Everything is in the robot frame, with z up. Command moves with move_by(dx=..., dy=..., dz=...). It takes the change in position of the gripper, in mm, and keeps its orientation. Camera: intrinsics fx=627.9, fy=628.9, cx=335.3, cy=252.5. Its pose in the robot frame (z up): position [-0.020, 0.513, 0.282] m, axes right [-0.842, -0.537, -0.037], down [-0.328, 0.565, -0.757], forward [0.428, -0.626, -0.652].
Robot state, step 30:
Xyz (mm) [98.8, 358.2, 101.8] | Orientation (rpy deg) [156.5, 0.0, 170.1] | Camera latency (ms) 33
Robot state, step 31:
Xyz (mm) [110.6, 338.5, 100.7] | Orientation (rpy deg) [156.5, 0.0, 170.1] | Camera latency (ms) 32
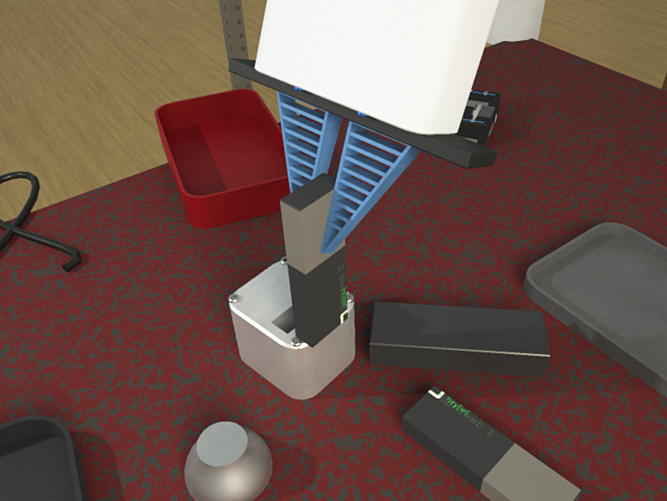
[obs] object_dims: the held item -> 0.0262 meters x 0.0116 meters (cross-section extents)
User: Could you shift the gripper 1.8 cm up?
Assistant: move_by(dx=0.0, dy=0.0, dz=18.0)
